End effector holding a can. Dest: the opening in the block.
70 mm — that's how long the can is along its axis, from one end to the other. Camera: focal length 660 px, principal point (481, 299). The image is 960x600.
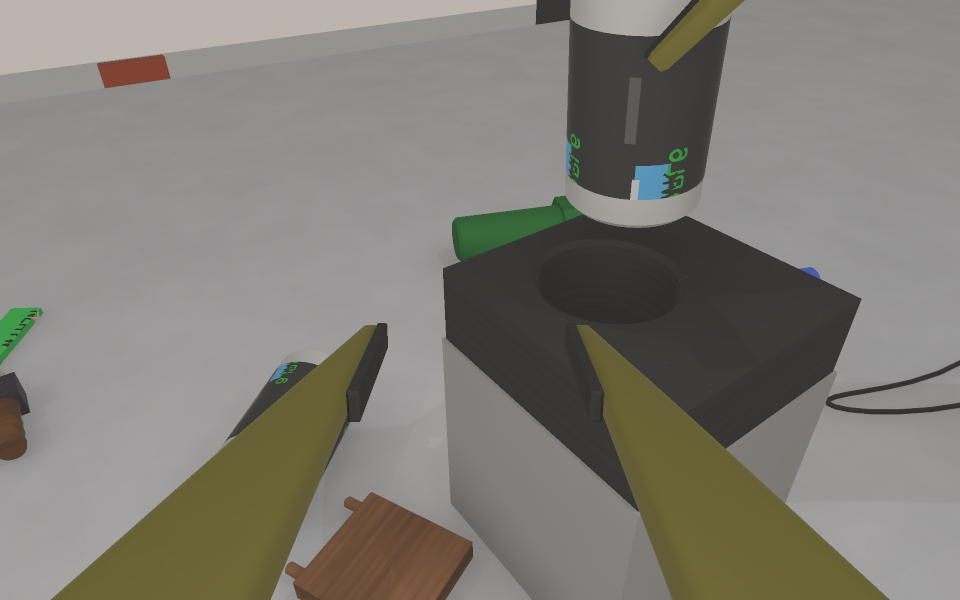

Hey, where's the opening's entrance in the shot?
(608, 277)

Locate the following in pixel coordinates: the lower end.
(631, 196)

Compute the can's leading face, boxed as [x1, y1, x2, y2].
[571, 169, 692, 227]

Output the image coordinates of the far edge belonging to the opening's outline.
(613, 242)

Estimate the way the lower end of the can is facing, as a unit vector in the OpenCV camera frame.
[0.05, 0.79, 0.61]

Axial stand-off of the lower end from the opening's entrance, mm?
21 mm

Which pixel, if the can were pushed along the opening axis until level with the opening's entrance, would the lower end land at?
(623, 252)

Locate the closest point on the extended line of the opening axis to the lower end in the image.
(615, 219)

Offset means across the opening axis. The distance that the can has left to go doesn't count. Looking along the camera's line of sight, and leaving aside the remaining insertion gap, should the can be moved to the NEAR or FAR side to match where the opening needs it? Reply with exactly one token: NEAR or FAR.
NEAR

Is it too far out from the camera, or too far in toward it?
Too far out from the camera, 17 mm.

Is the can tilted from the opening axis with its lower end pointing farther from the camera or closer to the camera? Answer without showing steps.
farther

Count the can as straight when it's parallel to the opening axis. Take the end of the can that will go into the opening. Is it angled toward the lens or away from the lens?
Away from the lens
